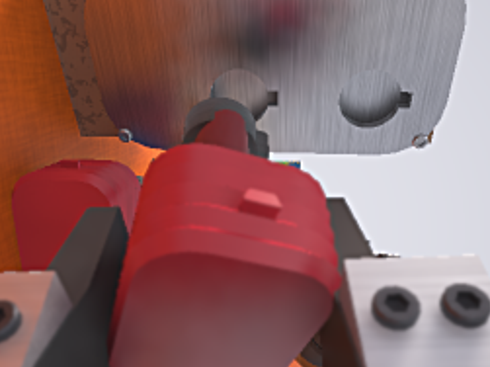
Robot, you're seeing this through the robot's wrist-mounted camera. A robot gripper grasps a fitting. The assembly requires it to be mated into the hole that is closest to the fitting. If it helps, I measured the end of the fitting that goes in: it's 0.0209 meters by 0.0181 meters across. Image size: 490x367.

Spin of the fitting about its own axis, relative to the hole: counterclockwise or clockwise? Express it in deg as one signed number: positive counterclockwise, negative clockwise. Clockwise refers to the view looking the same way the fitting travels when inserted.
-21
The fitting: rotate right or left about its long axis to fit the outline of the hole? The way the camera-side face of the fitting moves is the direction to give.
Left
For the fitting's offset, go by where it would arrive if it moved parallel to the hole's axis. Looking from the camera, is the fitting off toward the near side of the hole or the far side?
Near side
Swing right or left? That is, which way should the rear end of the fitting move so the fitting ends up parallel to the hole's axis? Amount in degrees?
9° left
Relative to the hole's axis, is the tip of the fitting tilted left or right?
Left
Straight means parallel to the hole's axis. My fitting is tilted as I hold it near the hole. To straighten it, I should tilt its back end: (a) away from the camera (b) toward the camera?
b
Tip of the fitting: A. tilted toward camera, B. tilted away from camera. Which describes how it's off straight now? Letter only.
A
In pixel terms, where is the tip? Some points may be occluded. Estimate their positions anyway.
(220, 127)
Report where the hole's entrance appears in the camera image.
(239, 98)
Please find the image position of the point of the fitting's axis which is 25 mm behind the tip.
(217, 192)
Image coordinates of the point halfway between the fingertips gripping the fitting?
(217, 222)
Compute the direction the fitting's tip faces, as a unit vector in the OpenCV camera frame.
[-0.01, -0.72, 0.70]
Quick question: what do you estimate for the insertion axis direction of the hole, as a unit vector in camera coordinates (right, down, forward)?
[0.12, -0.61, 0.78]
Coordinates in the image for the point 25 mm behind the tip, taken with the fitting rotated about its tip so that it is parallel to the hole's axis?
(201, 180)
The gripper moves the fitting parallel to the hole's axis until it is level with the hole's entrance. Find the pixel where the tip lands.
(236, 81)
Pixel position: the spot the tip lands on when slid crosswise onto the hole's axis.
(223, 146)
